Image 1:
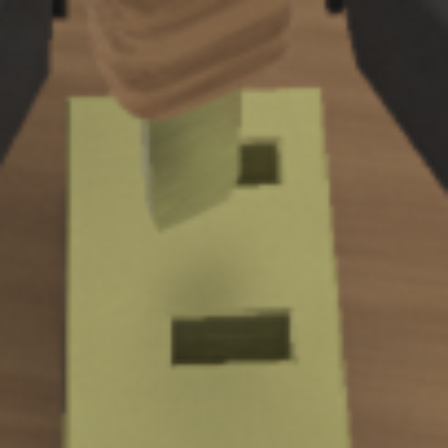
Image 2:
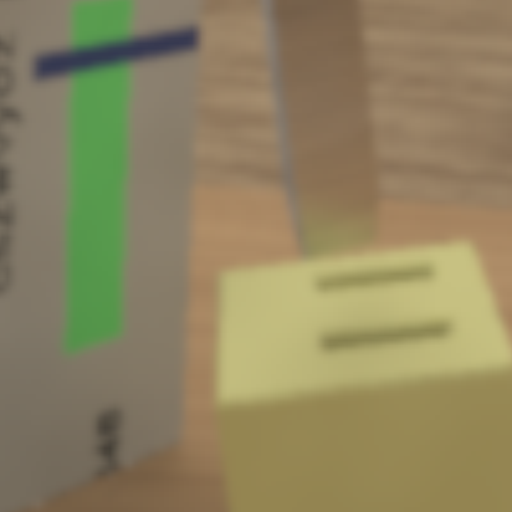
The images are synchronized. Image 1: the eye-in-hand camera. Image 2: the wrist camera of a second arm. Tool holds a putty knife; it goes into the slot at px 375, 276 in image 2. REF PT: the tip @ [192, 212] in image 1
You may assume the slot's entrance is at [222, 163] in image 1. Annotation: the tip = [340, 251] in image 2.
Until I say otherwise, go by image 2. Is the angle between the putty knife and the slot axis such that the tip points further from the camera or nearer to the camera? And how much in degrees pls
0°

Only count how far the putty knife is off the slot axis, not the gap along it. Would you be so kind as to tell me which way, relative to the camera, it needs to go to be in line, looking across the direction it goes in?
Away from the camera

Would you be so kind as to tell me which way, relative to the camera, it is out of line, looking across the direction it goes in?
Toward the camera

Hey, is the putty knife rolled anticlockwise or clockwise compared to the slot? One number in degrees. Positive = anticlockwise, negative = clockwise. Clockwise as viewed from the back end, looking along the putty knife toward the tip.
24
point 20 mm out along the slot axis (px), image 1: [223, 102]
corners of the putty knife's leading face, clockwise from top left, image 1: [155, 225], [224, 191], [229, 199], [159, 233]
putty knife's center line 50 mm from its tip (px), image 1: [190, 41]
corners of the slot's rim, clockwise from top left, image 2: [317, 276], [430, 262], [434, 276], [319, 289]
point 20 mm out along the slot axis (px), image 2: [358, 127]
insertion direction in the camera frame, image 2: [0.11, 0.93, 0.35]
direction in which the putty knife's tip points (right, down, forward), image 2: [0.11, 0.93, 0.35]
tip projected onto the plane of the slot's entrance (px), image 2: [346, 301]
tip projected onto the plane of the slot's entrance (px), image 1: [192, 231]

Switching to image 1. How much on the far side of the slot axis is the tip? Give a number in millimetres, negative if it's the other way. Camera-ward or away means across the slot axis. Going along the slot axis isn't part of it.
-9.0

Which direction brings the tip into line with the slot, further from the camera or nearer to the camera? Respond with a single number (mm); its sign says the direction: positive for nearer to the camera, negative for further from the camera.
-9.0
